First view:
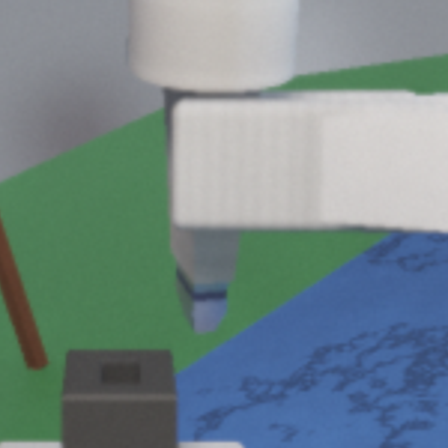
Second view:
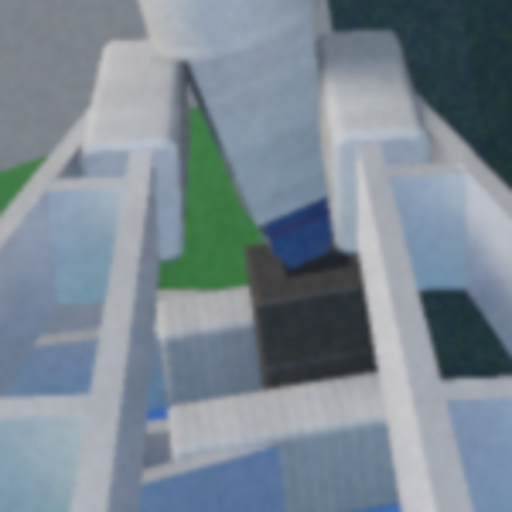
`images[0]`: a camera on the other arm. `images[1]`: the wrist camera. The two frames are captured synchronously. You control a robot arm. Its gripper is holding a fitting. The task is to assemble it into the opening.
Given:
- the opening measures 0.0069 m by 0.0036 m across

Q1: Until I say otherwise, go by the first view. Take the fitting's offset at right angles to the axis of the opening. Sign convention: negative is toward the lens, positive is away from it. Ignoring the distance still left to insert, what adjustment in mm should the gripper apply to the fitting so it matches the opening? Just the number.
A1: 2

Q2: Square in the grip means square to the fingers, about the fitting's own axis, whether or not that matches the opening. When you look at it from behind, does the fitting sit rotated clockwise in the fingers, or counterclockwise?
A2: counterclockwise

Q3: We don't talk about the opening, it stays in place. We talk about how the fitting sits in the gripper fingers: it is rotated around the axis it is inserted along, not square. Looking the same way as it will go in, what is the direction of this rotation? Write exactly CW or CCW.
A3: CCW

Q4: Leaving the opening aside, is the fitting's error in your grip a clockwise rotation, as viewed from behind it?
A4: No

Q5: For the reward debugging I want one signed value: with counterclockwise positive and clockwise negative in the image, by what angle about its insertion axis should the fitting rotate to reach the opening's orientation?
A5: -12°

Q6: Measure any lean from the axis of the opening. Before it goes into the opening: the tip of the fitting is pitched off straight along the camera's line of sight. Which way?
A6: Away from the lens

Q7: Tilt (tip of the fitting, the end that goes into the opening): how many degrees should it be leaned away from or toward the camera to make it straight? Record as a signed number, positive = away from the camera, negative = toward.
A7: -8°

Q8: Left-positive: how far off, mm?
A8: -8 mm

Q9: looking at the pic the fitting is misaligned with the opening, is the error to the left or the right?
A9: to the right
